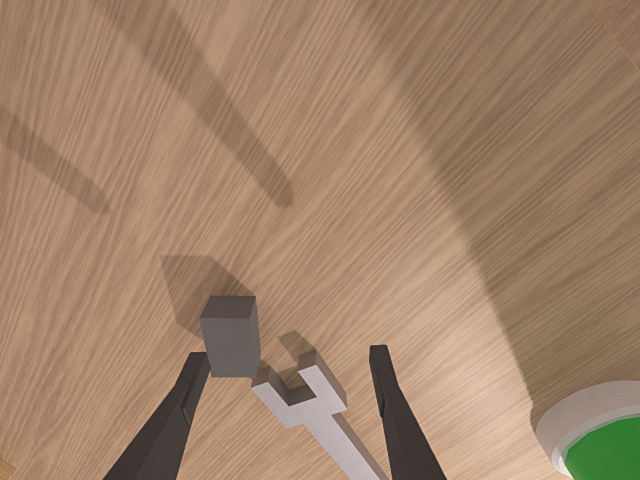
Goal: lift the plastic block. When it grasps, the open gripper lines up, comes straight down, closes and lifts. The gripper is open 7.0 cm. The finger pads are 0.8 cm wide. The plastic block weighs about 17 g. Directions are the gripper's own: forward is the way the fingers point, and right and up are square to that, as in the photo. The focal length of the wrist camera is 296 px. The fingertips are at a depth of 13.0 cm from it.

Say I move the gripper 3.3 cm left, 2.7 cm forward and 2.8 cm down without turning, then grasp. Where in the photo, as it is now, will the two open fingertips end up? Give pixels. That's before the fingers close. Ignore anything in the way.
(174, 358) and (299, 353)

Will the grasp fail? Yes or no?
No

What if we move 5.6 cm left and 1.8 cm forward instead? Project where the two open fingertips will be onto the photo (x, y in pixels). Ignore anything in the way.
(107, 333) and (249, 328)

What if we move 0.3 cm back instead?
(207, 366) and (371, 359)

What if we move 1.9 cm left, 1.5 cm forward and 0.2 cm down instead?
(181, 340) and (325, 334)

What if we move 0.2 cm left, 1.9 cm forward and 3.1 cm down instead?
(228, 372) and (357, 367)

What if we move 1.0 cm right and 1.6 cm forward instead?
(240, 332) and (384, 326)

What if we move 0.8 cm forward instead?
(214, 346) and (366, 340)

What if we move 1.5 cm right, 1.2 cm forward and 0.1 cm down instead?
(249, 339) and (396, 333)

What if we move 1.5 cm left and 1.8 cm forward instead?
(189, 330) and (331, 325)
